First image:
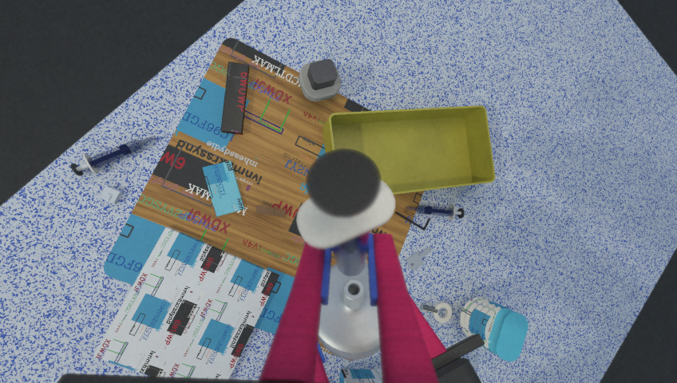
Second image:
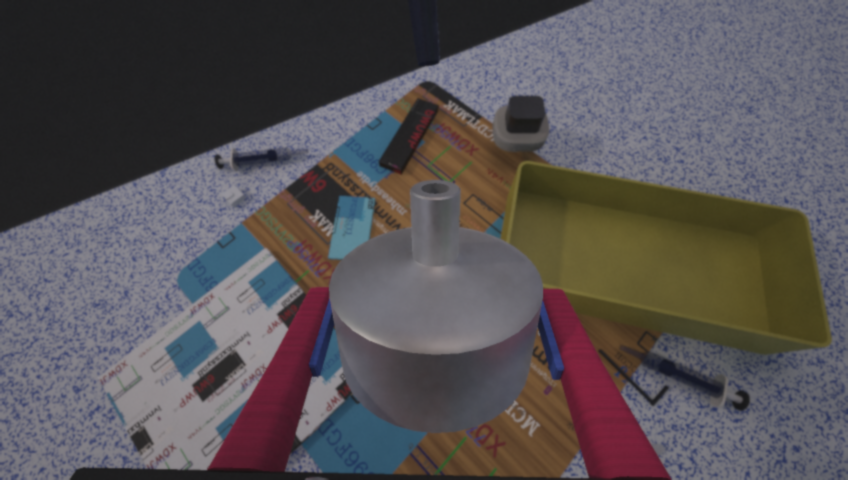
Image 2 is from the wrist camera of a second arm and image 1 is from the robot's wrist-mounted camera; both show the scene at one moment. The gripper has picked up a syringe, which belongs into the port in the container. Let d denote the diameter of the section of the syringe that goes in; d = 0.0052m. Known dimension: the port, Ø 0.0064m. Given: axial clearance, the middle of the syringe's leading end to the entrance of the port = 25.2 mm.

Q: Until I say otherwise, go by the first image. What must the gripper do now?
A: Swing the syringe's tail end 10.9 degrees away from the viewer, pivoting on its tip. Move the syringe 1 mm to the right. Then push it straight in.
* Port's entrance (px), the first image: (353, 289)
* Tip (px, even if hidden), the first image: (352, 270)
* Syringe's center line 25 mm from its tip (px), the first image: (350, 257)
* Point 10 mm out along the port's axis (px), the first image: (354, 282)
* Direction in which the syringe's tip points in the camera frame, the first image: [0.06, 0.45, 0.89]
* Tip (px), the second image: (429, 63)
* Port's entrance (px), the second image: (435, 188)
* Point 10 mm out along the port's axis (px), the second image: (435, 143)
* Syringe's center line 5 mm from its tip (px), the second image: (426, 33)
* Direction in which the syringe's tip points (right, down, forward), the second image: [0.12, 0.77, 0.62]
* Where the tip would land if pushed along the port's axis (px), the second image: (429, 187)
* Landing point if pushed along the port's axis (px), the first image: (351, 289)
